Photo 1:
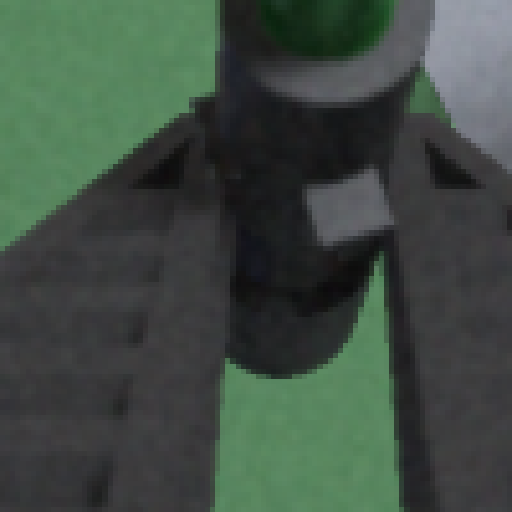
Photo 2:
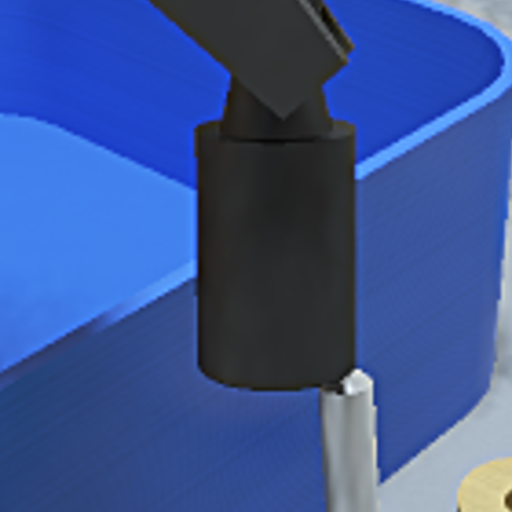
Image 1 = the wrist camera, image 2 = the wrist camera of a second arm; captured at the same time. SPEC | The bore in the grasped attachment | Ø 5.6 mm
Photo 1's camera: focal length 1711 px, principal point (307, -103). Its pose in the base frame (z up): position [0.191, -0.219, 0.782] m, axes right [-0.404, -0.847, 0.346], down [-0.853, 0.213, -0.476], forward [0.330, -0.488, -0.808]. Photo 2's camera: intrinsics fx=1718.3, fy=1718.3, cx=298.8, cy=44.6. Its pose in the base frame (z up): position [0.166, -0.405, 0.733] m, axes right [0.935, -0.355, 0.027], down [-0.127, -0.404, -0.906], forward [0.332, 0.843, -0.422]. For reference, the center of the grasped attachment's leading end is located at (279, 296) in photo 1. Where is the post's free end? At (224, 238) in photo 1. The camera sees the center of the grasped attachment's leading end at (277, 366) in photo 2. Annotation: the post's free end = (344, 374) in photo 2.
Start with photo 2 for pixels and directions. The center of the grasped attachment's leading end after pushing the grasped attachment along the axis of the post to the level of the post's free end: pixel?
(279, 396)

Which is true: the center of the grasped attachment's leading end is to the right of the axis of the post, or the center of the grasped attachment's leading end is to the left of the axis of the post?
Left

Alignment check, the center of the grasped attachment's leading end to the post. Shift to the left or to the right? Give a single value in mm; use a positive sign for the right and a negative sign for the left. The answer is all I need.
6.1

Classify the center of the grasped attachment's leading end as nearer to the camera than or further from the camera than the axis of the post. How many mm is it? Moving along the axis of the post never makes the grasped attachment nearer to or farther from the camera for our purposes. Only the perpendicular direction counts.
Nearer, 4.3 mm

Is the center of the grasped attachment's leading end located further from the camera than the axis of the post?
No

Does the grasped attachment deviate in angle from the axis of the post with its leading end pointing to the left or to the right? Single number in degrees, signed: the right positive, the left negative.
-3.4

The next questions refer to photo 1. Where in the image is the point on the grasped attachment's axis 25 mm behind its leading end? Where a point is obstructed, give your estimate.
(292, 213)

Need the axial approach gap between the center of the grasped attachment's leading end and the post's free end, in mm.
3.0 mm

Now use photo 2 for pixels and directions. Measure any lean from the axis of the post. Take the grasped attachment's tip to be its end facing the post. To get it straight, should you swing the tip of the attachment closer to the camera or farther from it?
farther

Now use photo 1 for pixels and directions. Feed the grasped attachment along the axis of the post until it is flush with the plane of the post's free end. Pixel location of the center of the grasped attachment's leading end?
(275, 302)

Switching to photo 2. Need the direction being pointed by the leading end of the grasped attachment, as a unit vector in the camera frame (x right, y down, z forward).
[0.00, 0.99, 0.13]

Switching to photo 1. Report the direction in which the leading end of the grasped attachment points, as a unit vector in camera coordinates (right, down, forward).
[-0.05, 0.46, 0.89]

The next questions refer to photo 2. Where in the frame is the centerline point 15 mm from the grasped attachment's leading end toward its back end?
(276, 205)

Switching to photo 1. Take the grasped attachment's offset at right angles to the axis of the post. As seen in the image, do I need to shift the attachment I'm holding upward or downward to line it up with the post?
upward
